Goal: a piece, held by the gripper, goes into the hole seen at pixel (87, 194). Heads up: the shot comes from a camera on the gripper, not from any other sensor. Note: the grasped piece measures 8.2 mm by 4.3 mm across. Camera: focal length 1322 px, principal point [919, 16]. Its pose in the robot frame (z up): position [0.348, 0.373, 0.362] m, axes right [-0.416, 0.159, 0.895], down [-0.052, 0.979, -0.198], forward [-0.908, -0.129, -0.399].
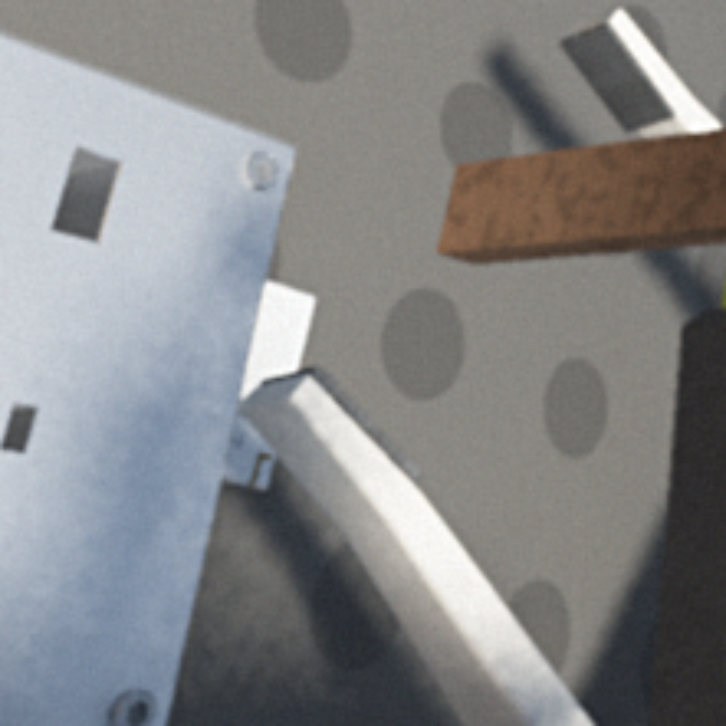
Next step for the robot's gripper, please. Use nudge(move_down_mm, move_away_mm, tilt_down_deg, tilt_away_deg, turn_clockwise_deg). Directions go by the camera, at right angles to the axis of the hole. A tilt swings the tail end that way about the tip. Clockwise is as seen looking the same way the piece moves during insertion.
nudge(-9.2, -1.9, -2, 7, 0)
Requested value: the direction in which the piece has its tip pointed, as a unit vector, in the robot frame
[-0.11, -0.05, -0.99]
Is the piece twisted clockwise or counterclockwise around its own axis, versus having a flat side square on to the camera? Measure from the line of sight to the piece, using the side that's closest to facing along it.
Clockwise
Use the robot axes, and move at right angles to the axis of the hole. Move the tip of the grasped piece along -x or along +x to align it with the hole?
+x
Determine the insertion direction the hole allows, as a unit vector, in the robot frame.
[0.00, 0.00, -1.00]
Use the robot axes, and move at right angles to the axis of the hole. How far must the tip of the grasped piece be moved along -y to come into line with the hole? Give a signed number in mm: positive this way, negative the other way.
+9.0
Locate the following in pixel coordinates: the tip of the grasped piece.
[465, 214]
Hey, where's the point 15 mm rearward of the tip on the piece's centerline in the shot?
[584, 201]
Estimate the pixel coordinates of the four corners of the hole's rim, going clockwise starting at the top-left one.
[76, 146], [121, 161], [98, 242], [51, 229]
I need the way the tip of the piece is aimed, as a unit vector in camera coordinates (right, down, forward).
[-0.85, 0.15, 0.50]
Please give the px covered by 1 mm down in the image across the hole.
9.6
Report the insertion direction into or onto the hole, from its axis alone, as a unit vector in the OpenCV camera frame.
[-0.90, 0.20, 0.40]
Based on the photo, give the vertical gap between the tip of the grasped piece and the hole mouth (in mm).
47.9
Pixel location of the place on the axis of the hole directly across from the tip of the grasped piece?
[431, 117]
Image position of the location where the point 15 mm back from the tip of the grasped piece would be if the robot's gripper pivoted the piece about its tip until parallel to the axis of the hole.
[597, 190]
